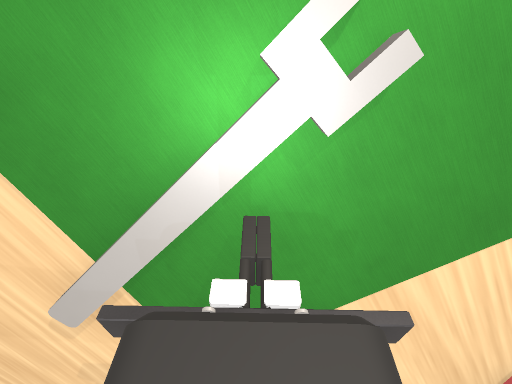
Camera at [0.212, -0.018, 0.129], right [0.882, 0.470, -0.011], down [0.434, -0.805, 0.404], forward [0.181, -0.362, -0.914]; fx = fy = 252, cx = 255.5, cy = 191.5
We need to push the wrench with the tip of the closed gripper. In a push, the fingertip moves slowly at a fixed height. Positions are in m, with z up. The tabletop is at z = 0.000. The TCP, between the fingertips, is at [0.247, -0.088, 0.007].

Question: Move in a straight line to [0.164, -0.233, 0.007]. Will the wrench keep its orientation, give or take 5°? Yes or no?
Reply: Yes
